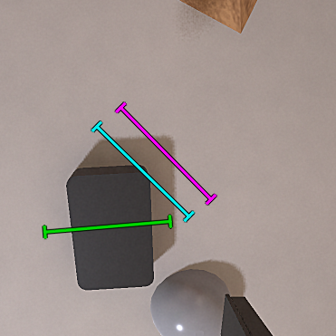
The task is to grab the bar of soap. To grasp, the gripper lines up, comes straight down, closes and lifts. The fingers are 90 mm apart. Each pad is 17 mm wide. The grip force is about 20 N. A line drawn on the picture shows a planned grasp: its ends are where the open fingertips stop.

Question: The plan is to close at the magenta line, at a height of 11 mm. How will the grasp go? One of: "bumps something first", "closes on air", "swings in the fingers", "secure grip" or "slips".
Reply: closes on air
